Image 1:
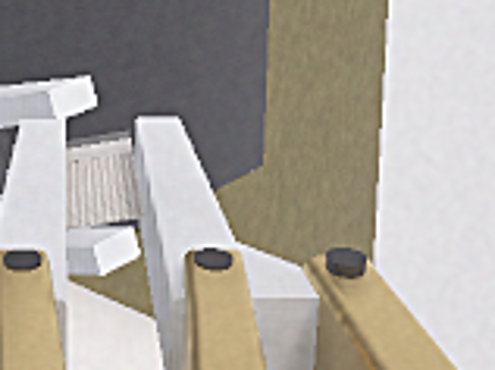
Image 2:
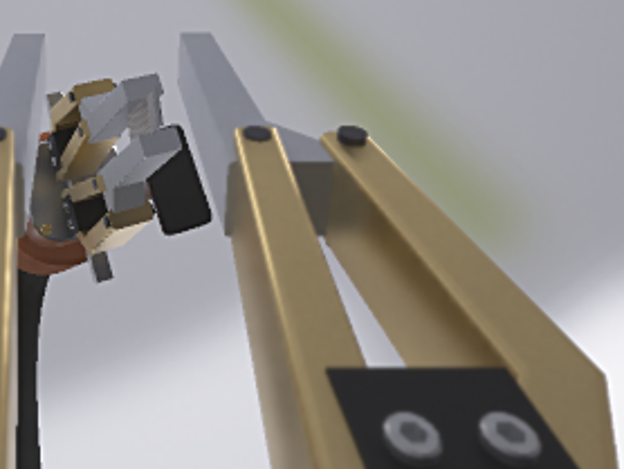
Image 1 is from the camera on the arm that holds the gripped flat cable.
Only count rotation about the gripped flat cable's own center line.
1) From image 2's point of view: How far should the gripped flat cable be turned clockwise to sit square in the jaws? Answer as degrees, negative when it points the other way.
-10
